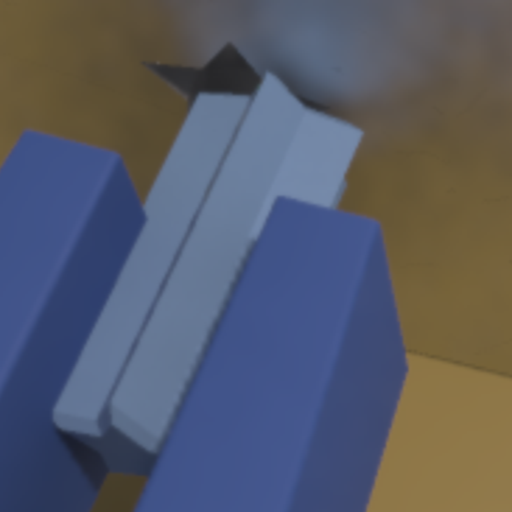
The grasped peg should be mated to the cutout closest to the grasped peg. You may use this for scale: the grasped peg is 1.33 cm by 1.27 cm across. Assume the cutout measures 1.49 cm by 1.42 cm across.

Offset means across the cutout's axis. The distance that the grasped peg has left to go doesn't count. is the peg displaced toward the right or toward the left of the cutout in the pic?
toward the right

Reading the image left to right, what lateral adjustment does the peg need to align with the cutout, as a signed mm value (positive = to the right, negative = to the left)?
-4.1 mm

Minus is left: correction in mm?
-4.1 mm

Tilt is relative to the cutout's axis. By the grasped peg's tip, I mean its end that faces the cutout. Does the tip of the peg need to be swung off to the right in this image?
No.

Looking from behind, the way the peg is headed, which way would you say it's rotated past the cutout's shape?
Counterclockwise.

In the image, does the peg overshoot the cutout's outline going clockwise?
No.
